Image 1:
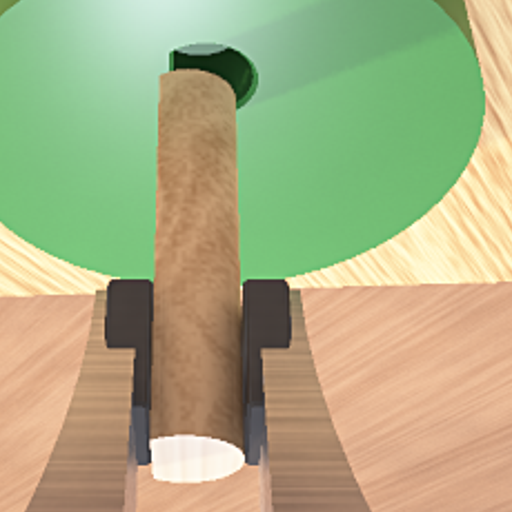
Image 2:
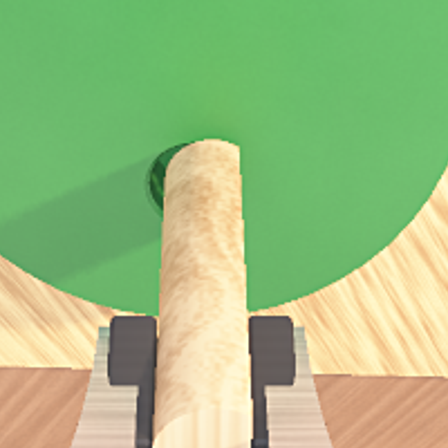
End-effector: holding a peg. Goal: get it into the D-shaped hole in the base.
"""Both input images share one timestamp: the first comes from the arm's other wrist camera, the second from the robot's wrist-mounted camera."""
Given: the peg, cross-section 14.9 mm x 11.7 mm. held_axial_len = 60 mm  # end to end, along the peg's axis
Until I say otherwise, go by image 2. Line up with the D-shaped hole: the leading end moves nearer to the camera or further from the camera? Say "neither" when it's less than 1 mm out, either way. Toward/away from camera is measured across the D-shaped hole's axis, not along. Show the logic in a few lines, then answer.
Image 2: leading end at (211, 180), D-shaped hole at (196, 187)
Image 1: leading end at (187, 102), D-shaped hole at (203, 82)
Let g be the gap along the axis, d the offset away from image 2's camera, and s the offset to the right in image 2
s ≈ 2.4 mm
In image 2 it looks -1.3 mm out along the axis: 0.55 g + 0.83 d - 0.01 s = -1.3
In image 1 it looks 3.0 mm out along the axis: 0.73 g - 0.68 d - 0.06 s = 3.0
Solving: g = 1.8 mm, d = -2.7 mm
Answer: Further
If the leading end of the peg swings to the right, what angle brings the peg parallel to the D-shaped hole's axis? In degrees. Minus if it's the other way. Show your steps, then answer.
Leading end at (211, 180)
50 mm back along its center line: (214, 397)
If it were straight, that would be at (200, 399)
The difference has a component of 13.6 px to the right
At about 7.96 px/mm, that's 13.6 / 7.96 = 1.7 mm
Its rear end leans asin(1.7 / 50) = 2° that way, so its leading end points to the left
Answer: 2
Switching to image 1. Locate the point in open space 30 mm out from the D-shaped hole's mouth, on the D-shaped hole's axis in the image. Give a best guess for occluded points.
(211, 241)
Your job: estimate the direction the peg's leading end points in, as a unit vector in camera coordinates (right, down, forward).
[0.00, -0.84, 0.54]
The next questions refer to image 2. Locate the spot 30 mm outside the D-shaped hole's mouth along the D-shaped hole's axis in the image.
(188, 304)
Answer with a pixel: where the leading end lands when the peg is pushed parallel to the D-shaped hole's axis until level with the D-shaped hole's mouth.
(211, 174)
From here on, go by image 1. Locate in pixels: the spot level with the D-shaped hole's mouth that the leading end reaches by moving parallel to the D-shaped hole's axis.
(187, 94)
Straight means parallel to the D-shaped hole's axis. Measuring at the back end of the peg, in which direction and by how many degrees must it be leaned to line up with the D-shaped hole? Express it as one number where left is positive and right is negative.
-2°
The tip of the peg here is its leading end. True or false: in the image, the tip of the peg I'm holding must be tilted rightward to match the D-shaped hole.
False
